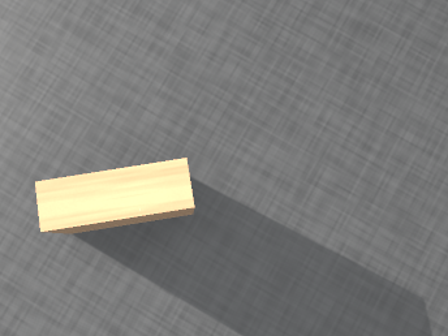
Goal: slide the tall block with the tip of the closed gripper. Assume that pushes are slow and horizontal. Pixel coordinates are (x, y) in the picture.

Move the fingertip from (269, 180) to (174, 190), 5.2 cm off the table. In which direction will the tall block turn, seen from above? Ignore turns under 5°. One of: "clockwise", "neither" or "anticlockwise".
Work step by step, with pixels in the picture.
In the picture, it goes mostly left.
The center of mass is at (122, 199). Projected to the push's height, it's at (118, 196).
The push's line passes through the center of mass.
Pushing left, through the center of mass, slides it with almost no turn.
Answer: neither
